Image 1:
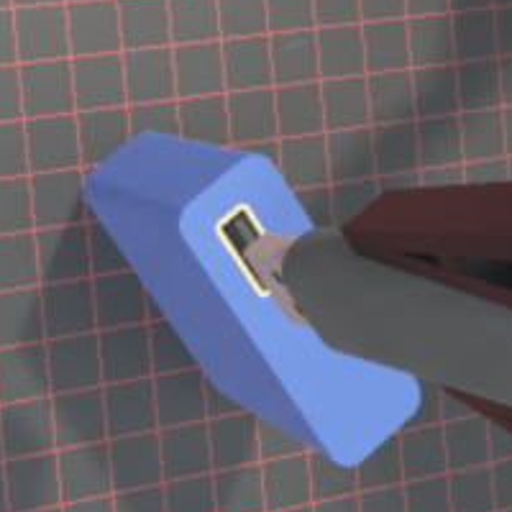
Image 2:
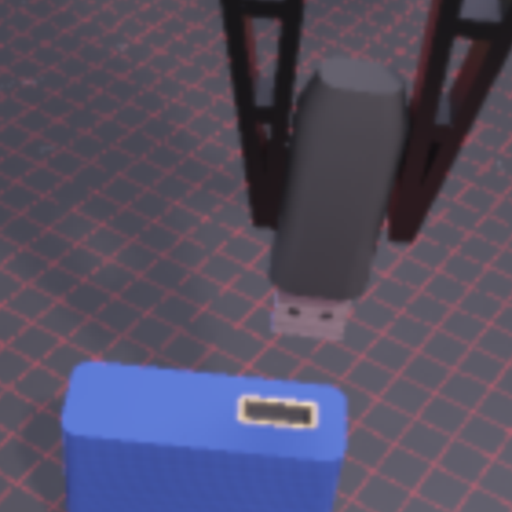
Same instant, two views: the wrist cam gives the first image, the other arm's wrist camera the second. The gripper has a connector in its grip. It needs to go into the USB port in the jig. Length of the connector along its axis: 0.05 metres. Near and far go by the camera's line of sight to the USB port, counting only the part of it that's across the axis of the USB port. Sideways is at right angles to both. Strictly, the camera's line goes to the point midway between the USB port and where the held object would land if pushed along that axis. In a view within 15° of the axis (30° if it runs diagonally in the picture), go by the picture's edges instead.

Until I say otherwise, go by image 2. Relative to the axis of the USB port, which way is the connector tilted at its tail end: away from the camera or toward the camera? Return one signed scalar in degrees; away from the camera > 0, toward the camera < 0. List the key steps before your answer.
Leading end at (305, 327)
50 mm back along its center line: (360, 78)
If it were straight, that would be at (348, 61)
The difference has a component of 13.6 px toward the camera
At about 3.95 px/mm, that's 13.6 / 3.95 = 3.4 mm
Its tail end leans asin(3.4 / 50) = 4° that way, so its leading end points away from the camera
=> -4
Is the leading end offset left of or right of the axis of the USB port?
Right
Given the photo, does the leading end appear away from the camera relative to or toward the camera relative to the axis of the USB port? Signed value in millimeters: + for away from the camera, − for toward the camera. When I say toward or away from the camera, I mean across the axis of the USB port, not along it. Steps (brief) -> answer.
Image 2: leading end at (305, 327), USB port at (277, 412)
Image 1: leading end at (277, 277), USB port at (253, 250)
Let g be the gap along the axis, d the offset away from image 2's camera, and s the offset to the right in image 2
s ≈ 2.5 mm
In image 2 it looks 14.8 mm out along the axis: 0.68 g + 0.74 d - 0.01 s = 14.8
In image 1 it looks 4.0 mm out along the axis: 0.5 g - 0.53 d - 0.69 s = 4.0
Solving: g = 16.6 mm, d = 4.8 mm
=> 4.8
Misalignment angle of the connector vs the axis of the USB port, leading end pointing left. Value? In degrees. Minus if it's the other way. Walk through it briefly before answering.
Leading end at (305, 327)
50 mm back along its center line: (360, 78)
If it were straight, that would be at (348, 61)
The difference has a component of 14.6 px right
At about 7.42 px/mm, that's 14.6 / 7.42 = 2.0 mm
Its tail end leans asin(2.0 / 50) = 2° that way, so its leading end points left
=> 2
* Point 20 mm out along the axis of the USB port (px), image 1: (327, 277)
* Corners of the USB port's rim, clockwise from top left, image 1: (219, 227), (243, 207), (286, 273), (263, 293)
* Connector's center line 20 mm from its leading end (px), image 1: (367, 298)
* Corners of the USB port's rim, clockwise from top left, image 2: (244, 399), (313, 406), (312, 426), (242, 418)
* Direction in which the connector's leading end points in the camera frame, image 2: [-0.09, 0.62, 0.78]
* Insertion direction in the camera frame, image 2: [-0.06, 0.68, 0.73]
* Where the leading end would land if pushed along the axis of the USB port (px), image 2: (295, 394)
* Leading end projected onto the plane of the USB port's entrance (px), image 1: (219, 254)
